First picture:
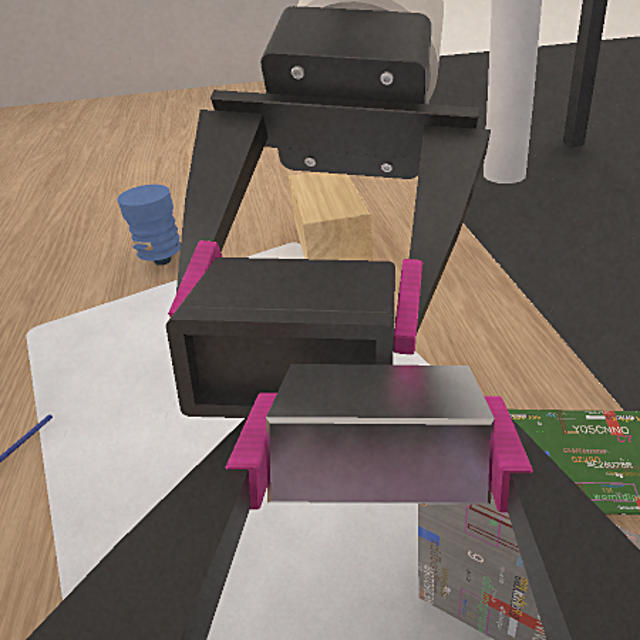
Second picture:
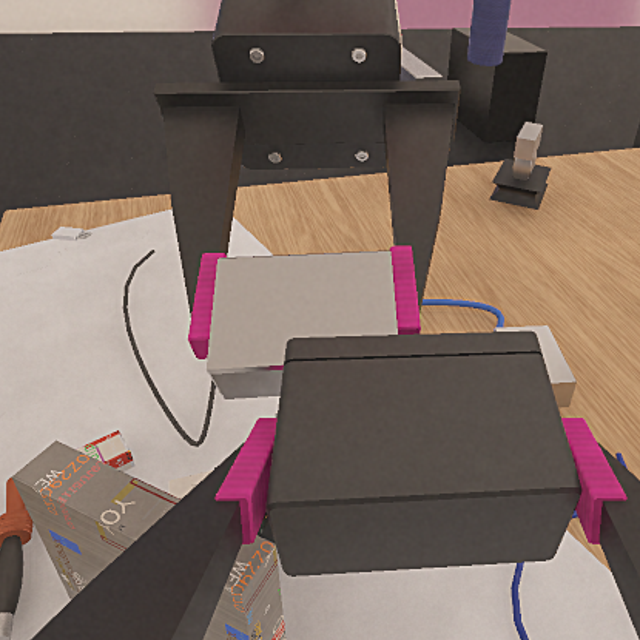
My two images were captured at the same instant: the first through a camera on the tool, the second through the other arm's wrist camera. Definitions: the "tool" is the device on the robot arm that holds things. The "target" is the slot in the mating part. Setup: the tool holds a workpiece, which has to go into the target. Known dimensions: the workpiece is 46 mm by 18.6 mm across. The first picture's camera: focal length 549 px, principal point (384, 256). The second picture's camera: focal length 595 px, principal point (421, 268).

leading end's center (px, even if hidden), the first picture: (379, 397)
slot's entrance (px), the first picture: (282, 373)
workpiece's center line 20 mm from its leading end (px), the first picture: (379, 432)
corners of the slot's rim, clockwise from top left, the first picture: (183, 334), (376, 339), (375, 409), (194, 404)
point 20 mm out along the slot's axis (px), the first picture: (265, 424)
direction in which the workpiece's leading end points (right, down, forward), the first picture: [-0.01, -0.14, 0.99]
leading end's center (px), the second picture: (308, 381)
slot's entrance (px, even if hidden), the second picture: (412, 376)
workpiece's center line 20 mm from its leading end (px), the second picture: (308, 312)
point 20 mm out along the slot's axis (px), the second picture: (407, 318)
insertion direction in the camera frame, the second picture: [0.07, 0.66, -0.75]
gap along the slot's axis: 3.2 mm
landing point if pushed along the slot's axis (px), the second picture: (307, 392)
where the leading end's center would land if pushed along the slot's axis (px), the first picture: (380, 390)
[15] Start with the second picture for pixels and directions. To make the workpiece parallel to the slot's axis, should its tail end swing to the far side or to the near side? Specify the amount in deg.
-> 16° to the far side
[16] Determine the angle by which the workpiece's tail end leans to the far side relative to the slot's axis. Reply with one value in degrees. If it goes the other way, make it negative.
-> -16
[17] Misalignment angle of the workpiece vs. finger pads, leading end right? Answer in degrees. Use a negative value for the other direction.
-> 0
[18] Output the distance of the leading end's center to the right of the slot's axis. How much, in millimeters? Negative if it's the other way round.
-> -25.9
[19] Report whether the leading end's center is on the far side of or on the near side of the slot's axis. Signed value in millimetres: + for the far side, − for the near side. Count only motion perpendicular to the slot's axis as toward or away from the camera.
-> 5.4
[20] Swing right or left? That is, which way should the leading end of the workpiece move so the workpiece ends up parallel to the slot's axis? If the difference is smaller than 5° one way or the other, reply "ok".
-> ok
